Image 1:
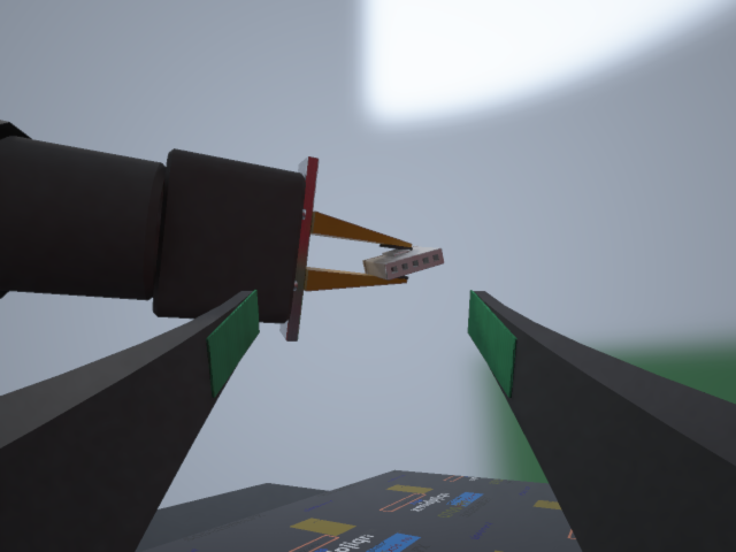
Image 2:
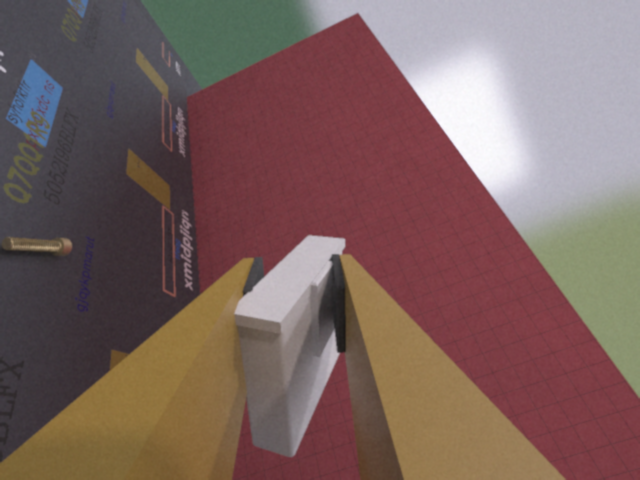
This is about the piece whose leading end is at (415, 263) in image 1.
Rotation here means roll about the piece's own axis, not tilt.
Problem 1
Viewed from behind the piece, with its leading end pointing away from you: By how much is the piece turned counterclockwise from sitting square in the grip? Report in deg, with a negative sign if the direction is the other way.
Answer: -20.9
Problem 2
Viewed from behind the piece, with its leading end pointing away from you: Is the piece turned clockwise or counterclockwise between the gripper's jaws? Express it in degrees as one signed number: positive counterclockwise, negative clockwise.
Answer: -20.9
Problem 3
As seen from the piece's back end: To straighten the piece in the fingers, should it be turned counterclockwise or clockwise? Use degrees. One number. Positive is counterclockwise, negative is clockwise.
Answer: 20.9
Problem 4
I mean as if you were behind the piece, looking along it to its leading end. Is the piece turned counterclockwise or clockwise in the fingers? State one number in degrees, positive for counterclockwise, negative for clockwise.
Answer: -20.9
